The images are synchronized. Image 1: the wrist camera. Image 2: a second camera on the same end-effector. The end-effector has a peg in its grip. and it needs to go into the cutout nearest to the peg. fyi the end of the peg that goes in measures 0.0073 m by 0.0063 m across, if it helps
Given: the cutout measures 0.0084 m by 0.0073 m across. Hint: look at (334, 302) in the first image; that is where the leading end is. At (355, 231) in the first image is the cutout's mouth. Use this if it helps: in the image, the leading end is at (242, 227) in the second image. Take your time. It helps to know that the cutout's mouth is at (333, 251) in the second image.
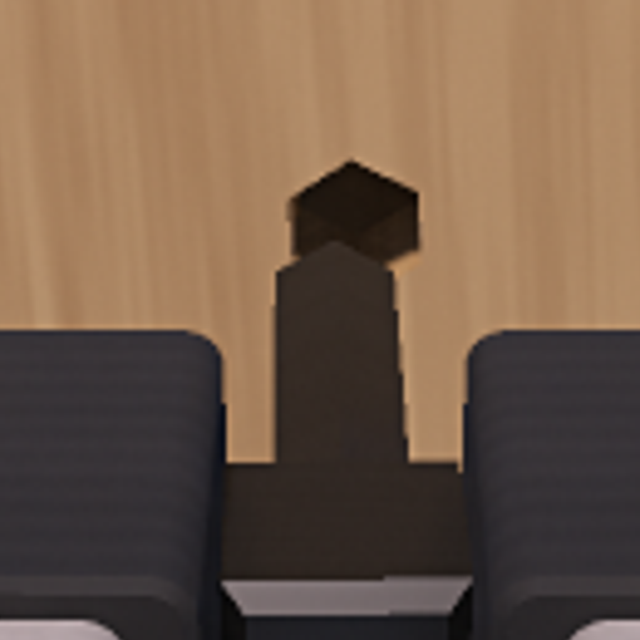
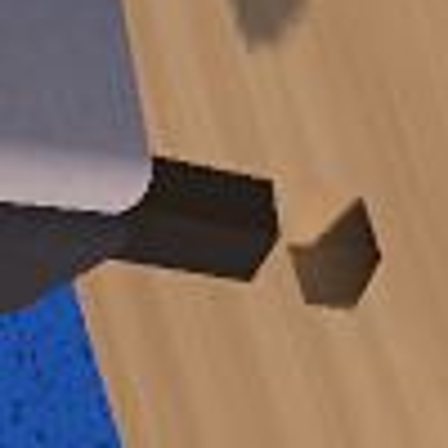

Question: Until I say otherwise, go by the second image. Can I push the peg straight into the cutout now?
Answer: Not yet. Tilt the peg's back end 7.2° down in the image and 4.1° towards the camera, pivoting on its leading end. Twist it 3.3° counterclockwise, as seen from its back end. Shift the peg 0.0014 m down in the image and 0.0006 m away from the camera. Then push it straight in.

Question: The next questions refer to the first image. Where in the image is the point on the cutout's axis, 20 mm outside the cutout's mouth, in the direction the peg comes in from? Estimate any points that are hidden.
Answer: (355, 350)

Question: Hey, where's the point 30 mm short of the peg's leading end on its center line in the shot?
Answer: (344, 616)

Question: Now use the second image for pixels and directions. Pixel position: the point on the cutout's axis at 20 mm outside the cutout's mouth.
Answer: (108, 250)

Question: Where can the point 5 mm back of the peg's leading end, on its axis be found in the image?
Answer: (181, 215)

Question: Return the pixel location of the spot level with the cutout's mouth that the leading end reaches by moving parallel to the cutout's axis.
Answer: (340, 228)

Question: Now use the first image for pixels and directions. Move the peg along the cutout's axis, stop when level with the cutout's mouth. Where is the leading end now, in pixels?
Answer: (336, 250)
